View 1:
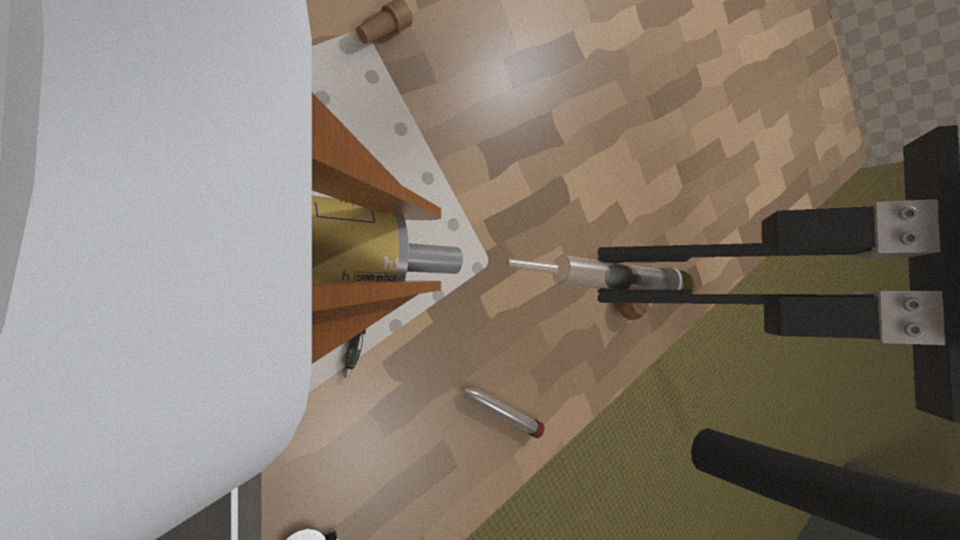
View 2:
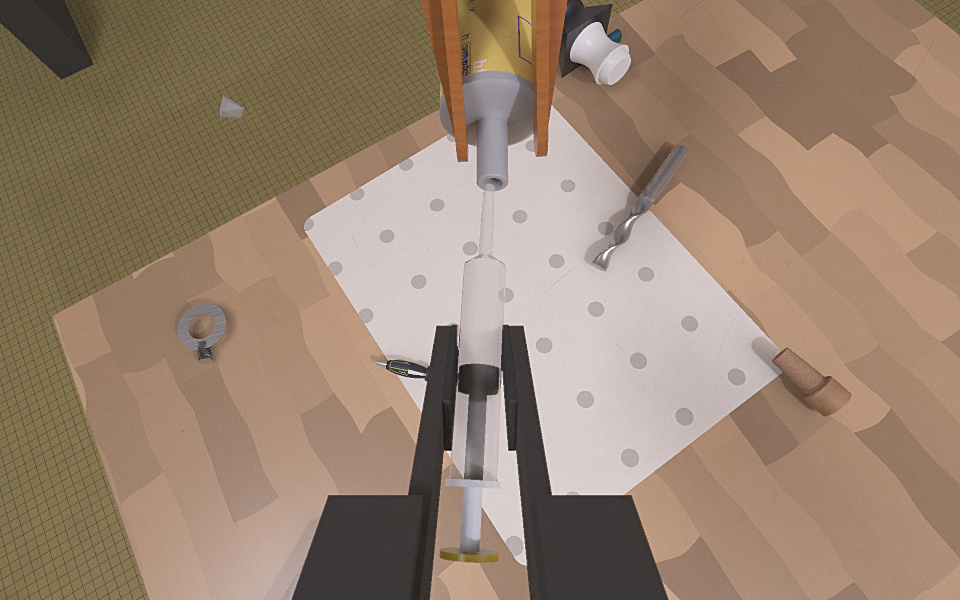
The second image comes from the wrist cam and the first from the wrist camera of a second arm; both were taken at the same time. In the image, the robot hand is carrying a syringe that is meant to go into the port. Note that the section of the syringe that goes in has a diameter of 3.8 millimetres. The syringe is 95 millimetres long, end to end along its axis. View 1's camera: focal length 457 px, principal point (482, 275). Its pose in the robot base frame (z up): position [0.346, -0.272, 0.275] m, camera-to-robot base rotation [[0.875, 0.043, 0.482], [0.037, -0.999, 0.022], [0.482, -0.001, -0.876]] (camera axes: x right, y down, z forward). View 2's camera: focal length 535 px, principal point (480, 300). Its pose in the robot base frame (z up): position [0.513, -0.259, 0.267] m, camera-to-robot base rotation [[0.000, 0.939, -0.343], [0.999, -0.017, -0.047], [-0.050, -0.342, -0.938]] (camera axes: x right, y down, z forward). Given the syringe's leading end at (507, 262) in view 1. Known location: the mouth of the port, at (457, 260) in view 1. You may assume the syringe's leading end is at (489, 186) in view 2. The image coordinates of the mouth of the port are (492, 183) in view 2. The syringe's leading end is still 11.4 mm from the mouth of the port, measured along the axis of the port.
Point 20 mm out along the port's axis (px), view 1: (502, 263)
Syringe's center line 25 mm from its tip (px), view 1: (562, 269)
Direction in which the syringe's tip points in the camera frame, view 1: [-0.87, -0.10, -0.49]
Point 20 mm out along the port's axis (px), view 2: (493, 240)
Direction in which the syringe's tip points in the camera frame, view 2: [0.05, -0.94, 0.33]
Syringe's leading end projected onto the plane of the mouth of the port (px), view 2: (488, 152)
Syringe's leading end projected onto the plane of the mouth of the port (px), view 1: (479, 260)
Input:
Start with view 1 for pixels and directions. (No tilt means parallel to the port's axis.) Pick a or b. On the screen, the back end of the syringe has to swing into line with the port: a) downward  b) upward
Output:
b
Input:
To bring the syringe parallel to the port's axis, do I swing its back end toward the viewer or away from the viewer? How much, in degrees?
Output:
0°
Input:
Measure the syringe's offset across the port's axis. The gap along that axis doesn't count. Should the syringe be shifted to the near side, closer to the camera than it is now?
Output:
No
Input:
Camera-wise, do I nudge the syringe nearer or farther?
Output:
farther
